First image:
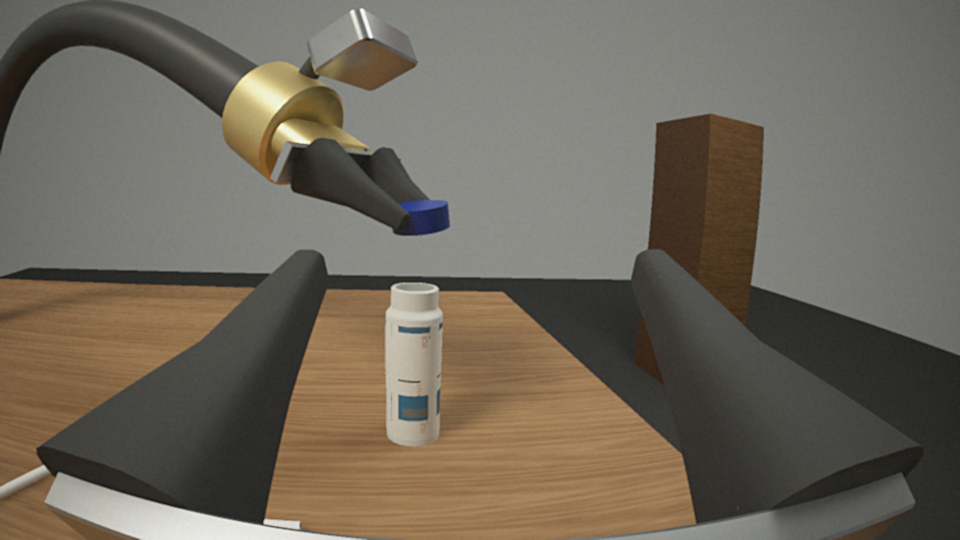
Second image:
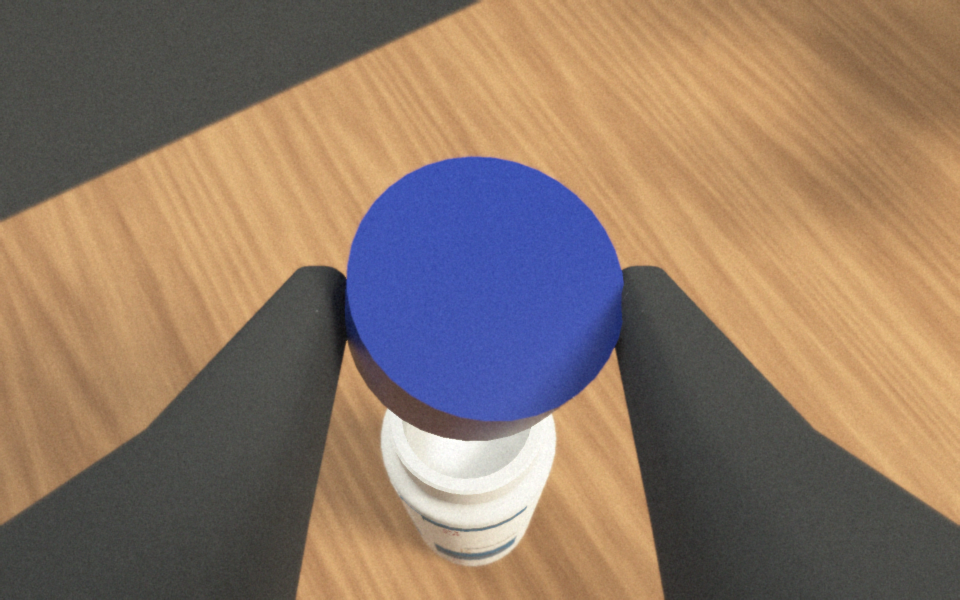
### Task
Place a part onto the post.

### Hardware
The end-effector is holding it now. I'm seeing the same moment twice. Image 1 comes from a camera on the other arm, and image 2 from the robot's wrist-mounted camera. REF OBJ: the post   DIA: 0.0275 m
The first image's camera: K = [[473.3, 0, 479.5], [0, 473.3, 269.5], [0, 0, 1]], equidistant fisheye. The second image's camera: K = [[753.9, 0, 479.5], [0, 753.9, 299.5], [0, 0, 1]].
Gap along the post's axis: 34 mm
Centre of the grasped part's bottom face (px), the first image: (421, 228)
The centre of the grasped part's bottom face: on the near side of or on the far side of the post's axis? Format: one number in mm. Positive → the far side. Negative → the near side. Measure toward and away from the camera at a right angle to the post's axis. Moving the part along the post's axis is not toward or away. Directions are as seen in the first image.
-2
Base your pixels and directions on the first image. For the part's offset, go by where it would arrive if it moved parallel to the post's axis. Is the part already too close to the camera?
Yes
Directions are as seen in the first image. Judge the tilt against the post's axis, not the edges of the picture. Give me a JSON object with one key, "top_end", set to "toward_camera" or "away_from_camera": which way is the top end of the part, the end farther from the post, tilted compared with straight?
{"top_end": "toward_camera"}
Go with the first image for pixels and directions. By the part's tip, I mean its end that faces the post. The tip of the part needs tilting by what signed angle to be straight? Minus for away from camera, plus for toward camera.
+8°
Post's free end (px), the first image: (415, 287)
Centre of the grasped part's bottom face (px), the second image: (470, 317)
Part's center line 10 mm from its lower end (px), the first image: (419, 211)
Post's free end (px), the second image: (467, 412)
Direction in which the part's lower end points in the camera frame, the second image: [-0.18, 0.34, 0.92]
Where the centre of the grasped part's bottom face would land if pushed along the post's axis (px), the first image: (419, 288)
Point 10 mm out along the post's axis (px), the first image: (415, 270)
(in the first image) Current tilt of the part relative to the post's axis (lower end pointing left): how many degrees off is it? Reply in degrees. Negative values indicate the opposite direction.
-9
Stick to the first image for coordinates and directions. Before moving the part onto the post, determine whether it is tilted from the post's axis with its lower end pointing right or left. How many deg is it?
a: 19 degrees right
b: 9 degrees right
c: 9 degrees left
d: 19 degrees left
b
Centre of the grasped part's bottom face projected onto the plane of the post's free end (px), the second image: (472, 394)
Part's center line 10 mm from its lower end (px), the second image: (484, 291)
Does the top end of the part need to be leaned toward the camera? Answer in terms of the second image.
No
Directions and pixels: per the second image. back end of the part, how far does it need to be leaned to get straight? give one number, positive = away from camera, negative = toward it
+5°
